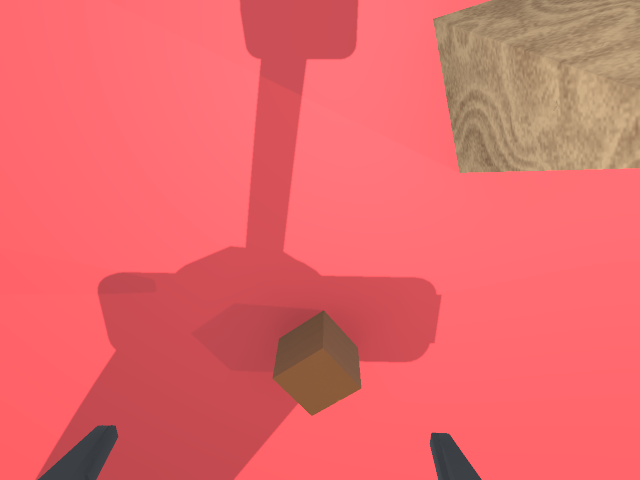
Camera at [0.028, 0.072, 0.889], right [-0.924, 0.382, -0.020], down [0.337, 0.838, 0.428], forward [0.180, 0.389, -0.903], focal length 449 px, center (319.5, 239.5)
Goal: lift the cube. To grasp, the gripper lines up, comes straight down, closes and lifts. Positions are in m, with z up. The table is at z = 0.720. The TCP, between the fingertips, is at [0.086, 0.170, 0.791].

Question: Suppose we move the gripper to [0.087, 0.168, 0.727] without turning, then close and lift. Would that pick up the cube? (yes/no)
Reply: no
